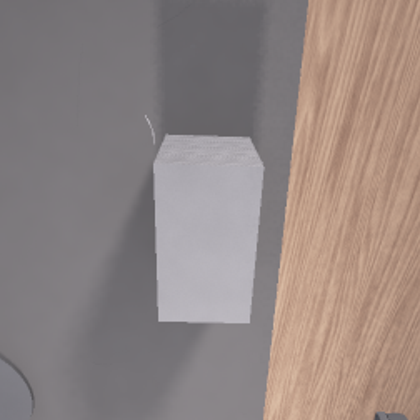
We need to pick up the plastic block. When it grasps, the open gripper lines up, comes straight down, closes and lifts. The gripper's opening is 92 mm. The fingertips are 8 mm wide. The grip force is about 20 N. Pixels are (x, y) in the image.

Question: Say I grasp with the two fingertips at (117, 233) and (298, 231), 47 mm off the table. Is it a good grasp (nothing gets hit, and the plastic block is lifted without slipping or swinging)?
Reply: Yes
